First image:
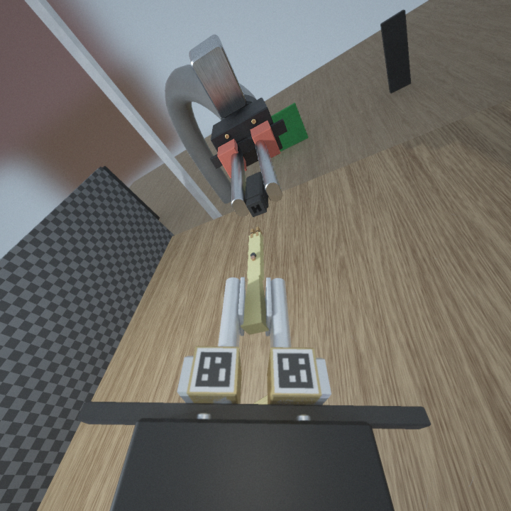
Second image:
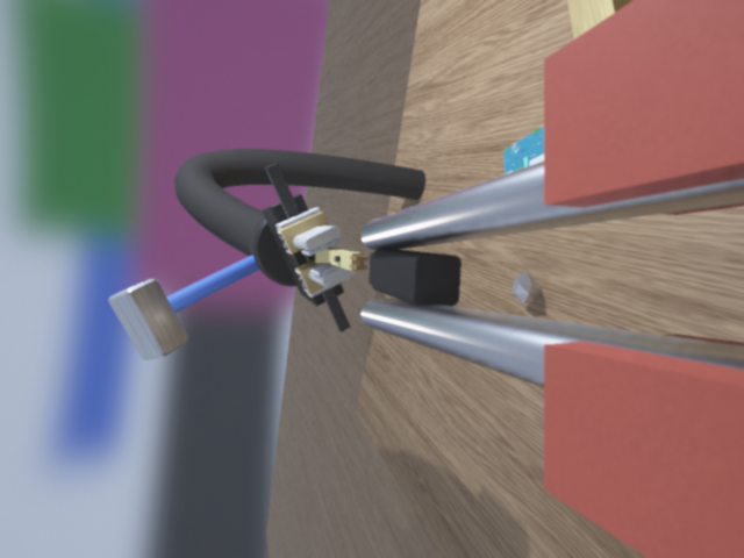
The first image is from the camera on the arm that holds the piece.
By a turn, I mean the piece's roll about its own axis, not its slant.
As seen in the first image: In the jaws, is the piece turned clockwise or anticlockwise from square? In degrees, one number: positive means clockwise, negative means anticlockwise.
-26
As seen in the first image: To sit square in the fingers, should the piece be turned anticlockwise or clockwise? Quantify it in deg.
clockwise, 26°
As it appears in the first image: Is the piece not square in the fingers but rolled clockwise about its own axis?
no
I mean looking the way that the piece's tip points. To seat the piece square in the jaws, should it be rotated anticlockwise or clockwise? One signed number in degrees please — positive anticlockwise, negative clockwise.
-26
